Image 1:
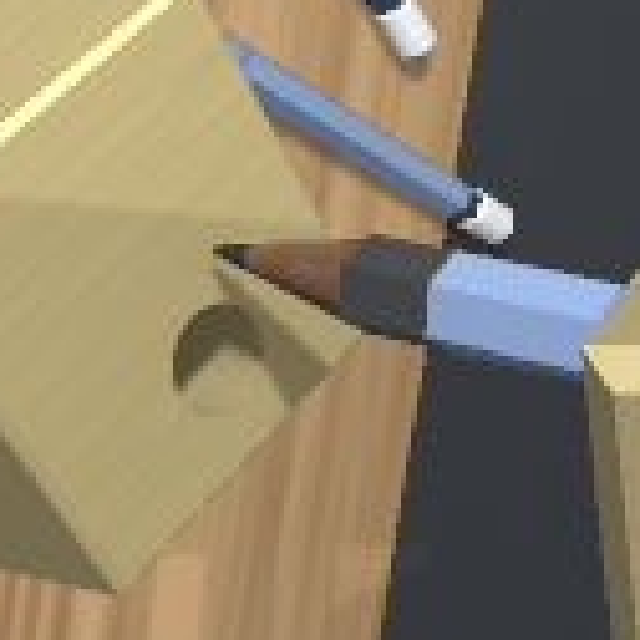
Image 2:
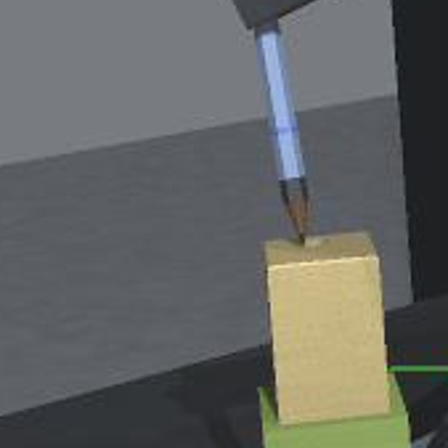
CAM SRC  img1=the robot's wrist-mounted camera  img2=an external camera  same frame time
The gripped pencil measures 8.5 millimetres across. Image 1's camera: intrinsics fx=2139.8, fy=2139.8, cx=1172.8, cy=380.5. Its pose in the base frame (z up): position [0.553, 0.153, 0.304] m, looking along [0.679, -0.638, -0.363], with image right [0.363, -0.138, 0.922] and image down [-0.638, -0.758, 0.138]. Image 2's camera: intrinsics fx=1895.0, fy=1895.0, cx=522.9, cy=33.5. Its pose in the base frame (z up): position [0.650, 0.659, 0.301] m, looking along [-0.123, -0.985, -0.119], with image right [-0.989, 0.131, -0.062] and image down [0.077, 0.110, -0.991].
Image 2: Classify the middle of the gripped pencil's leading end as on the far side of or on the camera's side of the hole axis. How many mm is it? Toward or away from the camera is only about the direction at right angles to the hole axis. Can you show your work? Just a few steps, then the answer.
Image 2: leading end at (303, 244), hole at (314, 242)
Image 1: leading end at (216, 250), hole at (218, 359)
Let g be the gap along the axis, d the offset away from image 2's camera, and s the offset to the right in image 2
s ≈ -3.5 mm
In image 2 it looks -0.2 mm out along the axis: 0.98 g + 0.22 d = -0.2
In image 1 it looks -8.8 mm across the axis (down is positive): 0.68 d + 0.73 s = -8.8
Solving: g = 1.9 mm, d = -9.2 mm
Answer: 9.2 mm to the camera's side
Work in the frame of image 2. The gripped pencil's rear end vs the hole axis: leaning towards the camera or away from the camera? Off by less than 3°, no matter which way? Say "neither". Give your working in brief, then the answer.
If it were straight, the gripped pencil would be seen about 77° from end-on
It's seen about 87° from end-on
Its rear end leans 87 - 77 = 10° away from the camera, so its leading end points towards the camera
Answer: Away
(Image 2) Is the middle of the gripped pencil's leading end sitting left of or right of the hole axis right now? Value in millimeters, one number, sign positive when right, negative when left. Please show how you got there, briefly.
Leading end at (303, 244), hole at (314, 242)
Gap along the axis ≈ 1.9 mm
Pushed straight in, it lands at (304, 249)
Its miss has a component of 10.8 px left
Scale that way ≈ 3.12 px/mm
Offset = 10.8 / 3.12 = 3.5 mm
Answer: -3.5
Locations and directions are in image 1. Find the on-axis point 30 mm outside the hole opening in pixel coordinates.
(508, 411)
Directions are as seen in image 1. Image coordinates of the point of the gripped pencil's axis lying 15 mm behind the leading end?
(380, 286)
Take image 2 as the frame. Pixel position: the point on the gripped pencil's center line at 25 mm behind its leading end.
(290, 167)
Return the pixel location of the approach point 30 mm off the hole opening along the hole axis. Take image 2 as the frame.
(307, 151)
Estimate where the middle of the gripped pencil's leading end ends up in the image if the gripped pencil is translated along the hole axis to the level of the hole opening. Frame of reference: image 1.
(199, 247)
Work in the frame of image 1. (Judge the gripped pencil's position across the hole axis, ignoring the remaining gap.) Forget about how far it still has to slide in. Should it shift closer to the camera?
No
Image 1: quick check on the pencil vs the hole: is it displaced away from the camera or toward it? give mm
toward the camera, 4.1 mm
